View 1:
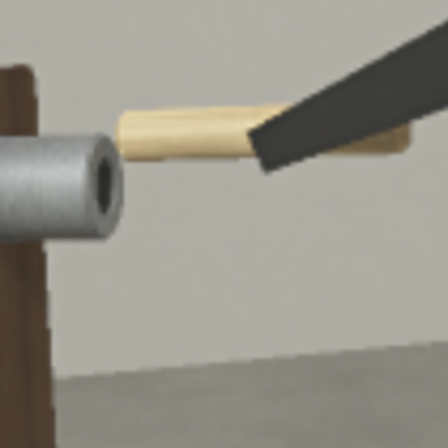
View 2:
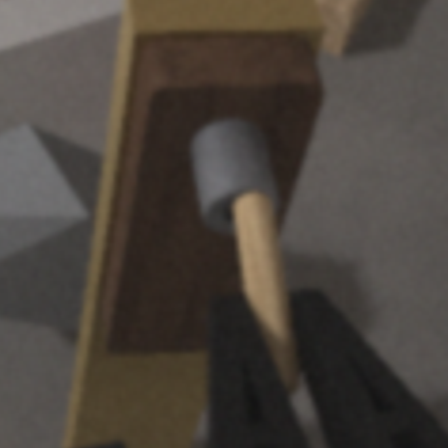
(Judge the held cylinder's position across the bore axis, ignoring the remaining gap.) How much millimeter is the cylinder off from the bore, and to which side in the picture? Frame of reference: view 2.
1.7 mm to the right
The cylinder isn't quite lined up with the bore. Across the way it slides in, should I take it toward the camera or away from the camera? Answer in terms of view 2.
away
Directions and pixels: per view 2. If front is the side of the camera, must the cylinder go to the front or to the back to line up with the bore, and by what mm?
To the back, 4.6 mm.
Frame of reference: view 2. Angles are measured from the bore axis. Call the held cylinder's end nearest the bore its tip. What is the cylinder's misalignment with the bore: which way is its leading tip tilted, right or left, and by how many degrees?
Right, 2.5 degrees
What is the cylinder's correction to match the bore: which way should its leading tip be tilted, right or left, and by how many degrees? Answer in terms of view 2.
Left, 2.5 degrees
